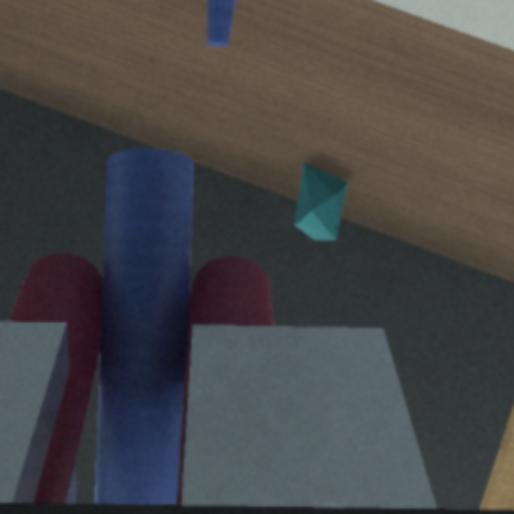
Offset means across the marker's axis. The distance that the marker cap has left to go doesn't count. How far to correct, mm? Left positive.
-8 mm
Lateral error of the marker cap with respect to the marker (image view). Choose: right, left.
Left
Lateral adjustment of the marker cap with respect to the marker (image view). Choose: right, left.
Right
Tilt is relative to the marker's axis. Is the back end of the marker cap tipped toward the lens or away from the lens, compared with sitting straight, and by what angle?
Toward the lens, 8°
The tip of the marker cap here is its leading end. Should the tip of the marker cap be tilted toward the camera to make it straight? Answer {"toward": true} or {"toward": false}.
{"toward": true}
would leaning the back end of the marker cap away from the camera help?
yes
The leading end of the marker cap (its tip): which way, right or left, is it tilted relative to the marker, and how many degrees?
Left, 3°
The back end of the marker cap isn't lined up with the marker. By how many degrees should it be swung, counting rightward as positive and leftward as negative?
-3°
